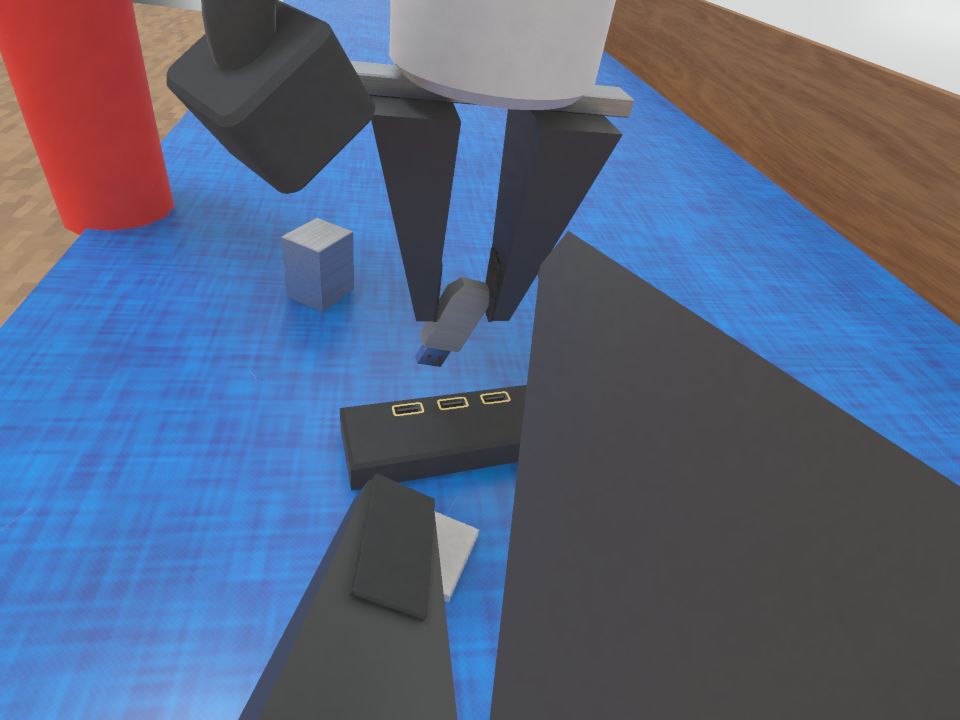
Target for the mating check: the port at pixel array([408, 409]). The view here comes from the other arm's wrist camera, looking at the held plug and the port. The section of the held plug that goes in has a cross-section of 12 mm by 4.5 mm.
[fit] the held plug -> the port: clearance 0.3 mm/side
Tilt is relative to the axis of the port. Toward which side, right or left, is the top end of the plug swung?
right

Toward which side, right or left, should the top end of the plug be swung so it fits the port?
left

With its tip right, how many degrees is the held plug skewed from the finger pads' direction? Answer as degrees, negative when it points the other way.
-20

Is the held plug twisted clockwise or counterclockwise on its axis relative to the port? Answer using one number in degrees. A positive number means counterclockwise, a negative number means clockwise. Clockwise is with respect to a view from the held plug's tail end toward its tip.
1

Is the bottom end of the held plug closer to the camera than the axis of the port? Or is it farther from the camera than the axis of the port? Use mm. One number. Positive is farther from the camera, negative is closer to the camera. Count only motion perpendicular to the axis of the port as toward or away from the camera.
3.4

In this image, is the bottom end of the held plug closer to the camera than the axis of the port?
no

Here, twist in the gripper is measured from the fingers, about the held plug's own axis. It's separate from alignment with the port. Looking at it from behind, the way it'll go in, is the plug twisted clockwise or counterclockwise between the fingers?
counterclockwise

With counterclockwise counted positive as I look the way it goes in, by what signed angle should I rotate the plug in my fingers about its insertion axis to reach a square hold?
-8°

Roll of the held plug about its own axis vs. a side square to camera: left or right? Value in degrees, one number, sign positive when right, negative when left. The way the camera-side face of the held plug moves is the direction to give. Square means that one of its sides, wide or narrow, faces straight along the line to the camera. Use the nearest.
34

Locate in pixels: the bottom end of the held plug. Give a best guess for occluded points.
(427, 362)

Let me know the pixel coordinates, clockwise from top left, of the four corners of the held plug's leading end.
(414, 356), (438, 360), (441, 367), (416, 364)

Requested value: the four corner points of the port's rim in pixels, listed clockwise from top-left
(393, 407), (419, 403), (422, 411), (395, 414)

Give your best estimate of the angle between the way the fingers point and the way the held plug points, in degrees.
20 degrees

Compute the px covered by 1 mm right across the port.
2.1

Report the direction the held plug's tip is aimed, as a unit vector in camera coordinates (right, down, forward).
[-0.47, 0.68, 0.57]

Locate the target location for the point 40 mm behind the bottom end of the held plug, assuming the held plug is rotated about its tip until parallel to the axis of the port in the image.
(435, 286)

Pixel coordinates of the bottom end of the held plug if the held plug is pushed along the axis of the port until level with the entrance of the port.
(423, 405)

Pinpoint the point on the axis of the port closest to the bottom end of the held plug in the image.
(411, 365)

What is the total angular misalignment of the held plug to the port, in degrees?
20 degrees
